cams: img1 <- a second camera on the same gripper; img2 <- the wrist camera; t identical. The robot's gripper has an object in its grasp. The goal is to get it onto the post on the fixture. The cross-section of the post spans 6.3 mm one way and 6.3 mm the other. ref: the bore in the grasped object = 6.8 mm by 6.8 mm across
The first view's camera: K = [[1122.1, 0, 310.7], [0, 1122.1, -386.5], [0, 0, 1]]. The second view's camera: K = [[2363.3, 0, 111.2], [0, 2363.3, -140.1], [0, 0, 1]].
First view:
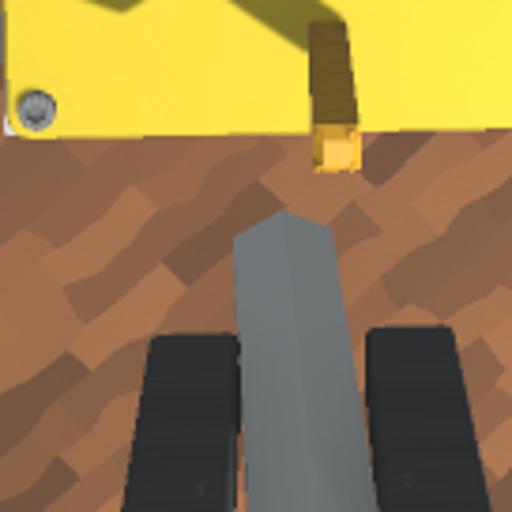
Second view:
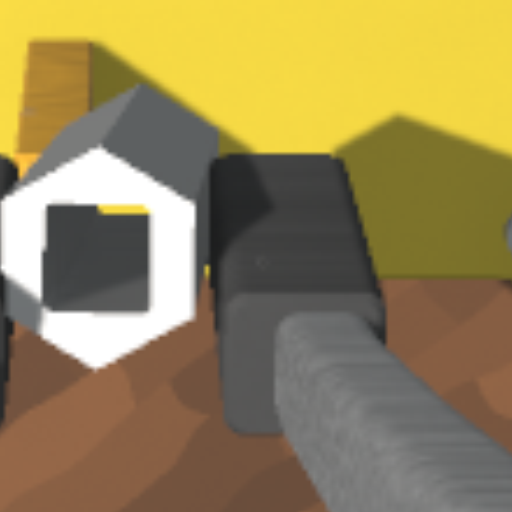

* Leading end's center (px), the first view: [282, 254]
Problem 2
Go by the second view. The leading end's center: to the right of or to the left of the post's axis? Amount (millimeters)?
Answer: 7 mm right
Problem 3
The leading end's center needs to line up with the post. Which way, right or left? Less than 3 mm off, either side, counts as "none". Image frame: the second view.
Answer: Left
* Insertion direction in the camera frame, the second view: [0.00, -0.22, 0.98]
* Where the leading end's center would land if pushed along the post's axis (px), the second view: [139, 124]
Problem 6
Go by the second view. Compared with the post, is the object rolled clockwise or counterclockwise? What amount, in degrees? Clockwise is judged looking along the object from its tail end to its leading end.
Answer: 1° counterclockwise
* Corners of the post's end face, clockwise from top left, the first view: [317, 134], [356, 133], [356, 171], [317, 172]
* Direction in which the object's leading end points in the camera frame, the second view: [0.09, -0.01, 1.00]
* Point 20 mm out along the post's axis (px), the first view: [345, 248]
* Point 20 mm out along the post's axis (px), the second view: [45, 291]
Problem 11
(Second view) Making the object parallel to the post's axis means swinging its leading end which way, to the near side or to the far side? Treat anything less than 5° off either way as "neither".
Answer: Near side
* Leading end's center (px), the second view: [141, 171]
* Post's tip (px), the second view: [52, 195]
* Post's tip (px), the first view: [337, 153]
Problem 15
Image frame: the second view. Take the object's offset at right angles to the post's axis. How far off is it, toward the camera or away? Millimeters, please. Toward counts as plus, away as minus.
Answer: +6 mm
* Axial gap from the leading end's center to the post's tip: 11 mm
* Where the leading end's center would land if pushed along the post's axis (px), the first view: [282, 200]
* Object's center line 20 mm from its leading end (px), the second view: [120, 213]
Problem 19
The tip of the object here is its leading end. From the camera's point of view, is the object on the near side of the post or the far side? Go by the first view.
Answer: The far side.
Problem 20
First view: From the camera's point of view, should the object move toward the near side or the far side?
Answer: Toward the near side.
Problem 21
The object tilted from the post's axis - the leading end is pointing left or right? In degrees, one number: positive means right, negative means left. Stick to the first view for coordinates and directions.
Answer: -5
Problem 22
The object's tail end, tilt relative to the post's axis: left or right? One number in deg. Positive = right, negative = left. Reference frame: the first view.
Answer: 5
